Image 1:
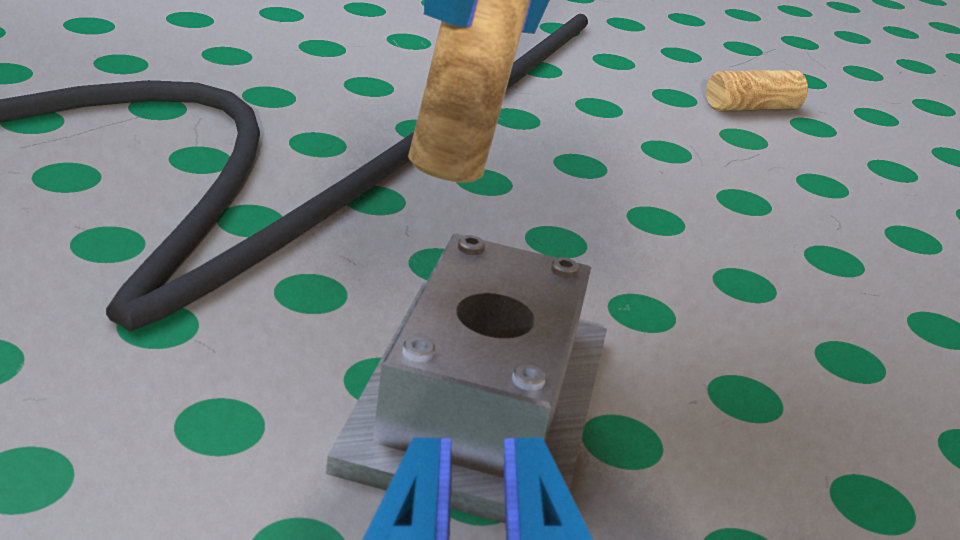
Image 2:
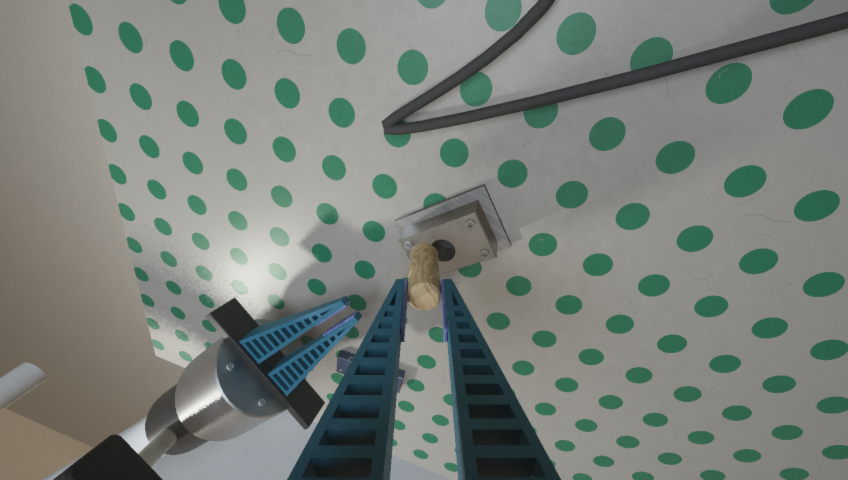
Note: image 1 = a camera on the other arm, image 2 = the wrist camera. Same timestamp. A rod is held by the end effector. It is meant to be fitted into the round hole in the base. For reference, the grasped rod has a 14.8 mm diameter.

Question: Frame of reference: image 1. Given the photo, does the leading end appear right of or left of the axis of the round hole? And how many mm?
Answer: Left, 14.5 mm
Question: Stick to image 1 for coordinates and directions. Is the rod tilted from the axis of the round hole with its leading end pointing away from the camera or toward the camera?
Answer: Toward
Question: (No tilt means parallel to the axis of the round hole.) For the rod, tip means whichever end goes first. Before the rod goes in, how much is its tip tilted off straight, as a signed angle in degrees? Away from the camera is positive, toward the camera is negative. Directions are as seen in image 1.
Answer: -12°
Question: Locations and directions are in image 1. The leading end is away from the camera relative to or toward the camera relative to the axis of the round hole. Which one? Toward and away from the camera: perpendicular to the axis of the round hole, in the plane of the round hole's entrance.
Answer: Away
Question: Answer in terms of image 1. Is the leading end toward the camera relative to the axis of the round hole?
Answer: No
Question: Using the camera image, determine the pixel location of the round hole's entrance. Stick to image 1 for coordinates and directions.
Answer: [495, 315]
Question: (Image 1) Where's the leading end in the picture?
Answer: [444, 171]
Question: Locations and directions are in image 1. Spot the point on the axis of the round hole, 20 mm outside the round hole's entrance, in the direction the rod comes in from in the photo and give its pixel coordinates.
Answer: [511, 230]
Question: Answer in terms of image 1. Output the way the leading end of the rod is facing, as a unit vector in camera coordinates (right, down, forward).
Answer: [-0.25, 0.91, 0.33]
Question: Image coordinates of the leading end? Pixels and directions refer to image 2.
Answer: [424, 254]
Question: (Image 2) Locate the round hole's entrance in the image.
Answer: [442, 250]
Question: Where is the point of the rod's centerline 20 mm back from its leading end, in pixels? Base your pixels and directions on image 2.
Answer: [424, 275]
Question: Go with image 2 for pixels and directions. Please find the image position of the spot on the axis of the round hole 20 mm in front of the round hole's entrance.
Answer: [436, 268]
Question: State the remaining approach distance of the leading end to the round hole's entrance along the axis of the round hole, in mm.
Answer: 28.2 mm
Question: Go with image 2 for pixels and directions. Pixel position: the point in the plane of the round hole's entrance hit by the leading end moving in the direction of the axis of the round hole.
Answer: [434, 230]
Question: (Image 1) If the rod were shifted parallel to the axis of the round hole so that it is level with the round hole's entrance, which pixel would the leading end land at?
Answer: [427, 293]
